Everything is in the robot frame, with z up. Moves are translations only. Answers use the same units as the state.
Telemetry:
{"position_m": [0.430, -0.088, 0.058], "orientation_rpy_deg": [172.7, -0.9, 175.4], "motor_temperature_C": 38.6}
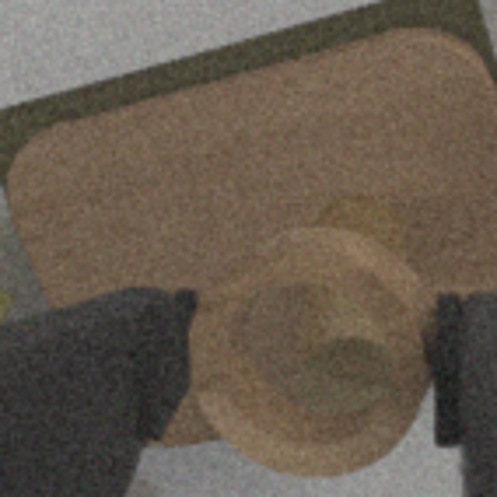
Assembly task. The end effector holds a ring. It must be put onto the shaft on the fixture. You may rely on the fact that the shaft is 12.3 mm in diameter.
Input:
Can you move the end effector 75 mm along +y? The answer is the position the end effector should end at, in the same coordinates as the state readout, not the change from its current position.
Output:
[0.430, -0.013, 0.058]
